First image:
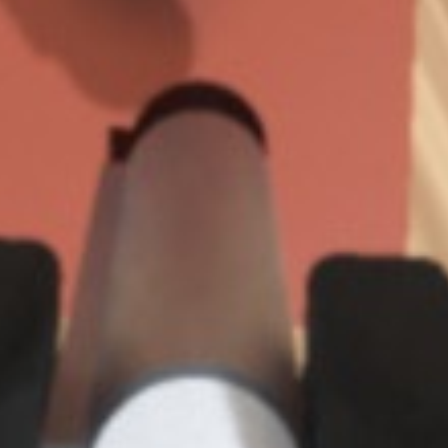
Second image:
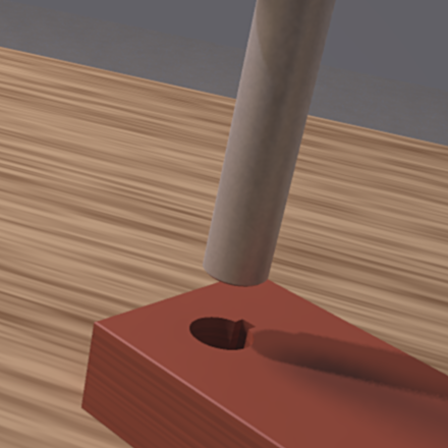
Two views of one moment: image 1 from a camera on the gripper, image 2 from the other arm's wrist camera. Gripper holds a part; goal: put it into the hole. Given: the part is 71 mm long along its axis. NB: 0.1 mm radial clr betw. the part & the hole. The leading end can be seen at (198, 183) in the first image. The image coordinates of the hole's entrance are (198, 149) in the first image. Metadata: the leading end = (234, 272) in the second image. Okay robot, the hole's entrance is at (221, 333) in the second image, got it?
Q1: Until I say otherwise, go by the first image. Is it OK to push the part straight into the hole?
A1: Yes. It's lined up and straight, so push it straight in.
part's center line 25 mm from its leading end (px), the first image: (197, 258)
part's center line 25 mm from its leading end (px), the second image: (261, 151)
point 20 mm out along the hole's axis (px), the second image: (241, 243)
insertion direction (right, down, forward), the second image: [-0.11, 0.87, 0.48]
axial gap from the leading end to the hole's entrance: 13.7 mm
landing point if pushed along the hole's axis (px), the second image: (221, 333)
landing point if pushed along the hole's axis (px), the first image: (198, 150)
